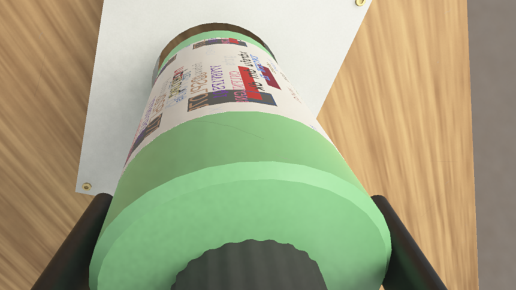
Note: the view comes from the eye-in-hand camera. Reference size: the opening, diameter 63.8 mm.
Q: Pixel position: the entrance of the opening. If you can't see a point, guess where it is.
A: (217, 89)
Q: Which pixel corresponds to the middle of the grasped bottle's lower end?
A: (220, 93)
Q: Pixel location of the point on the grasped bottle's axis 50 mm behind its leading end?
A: (227, 149)
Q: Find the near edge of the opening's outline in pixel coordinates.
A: (207, 23)
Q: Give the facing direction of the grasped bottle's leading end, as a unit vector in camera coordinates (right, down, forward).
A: [-0.10, -0.48, 0.87]
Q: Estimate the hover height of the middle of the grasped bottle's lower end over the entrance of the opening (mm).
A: 4.8 mm
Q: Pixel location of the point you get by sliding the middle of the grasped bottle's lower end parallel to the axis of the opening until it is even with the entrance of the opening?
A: (219, 90)
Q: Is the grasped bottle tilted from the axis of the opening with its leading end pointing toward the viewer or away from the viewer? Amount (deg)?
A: toward, 2.2 degrees
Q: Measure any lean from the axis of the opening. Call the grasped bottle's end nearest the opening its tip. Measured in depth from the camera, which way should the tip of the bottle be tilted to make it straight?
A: Away from the camera
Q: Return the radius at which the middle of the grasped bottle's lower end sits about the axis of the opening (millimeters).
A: 0.9 mm
